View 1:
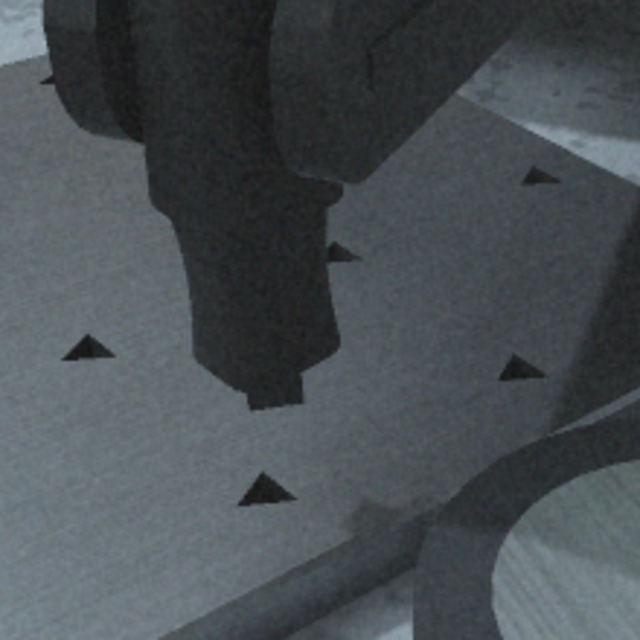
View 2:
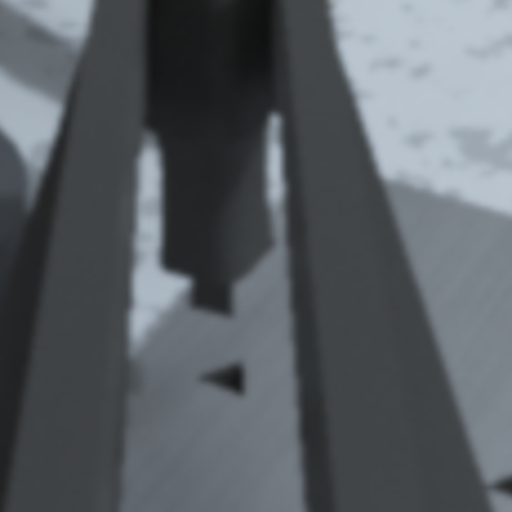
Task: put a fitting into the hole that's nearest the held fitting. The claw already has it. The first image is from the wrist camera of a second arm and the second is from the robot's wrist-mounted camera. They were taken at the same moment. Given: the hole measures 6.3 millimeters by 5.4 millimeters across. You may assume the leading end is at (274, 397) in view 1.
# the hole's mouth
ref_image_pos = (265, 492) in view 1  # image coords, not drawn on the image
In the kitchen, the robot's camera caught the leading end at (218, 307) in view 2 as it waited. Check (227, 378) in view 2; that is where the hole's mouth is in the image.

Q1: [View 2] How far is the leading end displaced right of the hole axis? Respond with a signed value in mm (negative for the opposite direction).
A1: -1.0
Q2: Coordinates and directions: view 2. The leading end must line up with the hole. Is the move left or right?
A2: Right
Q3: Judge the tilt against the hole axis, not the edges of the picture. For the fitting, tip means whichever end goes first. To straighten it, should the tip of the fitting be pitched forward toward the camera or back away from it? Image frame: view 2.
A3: The tip should be pitched back away from the camera.
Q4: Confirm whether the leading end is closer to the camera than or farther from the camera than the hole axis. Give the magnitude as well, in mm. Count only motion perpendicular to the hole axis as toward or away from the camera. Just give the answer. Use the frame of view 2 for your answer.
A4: 2.0 mm closer
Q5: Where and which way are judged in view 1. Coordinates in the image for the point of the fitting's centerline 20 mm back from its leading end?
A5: (249, 211)
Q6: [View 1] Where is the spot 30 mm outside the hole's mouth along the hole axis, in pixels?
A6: (233, 208)
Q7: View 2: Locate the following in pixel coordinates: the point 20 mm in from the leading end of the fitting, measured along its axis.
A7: (213, 129)
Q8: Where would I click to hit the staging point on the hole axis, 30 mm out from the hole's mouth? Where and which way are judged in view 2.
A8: (229, 131)
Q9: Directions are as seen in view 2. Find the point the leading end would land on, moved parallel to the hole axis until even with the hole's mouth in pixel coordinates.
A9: (218, 389)
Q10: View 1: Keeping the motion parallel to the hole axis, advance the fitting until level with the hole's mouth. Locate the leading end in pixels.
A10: (283, 483)
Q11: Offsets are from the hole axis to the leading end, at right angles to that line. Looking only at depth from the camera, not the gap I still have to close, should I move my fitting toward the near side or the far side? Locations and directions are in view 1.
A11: Toward the near side.
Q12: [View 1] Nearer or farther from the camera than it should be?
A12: farther
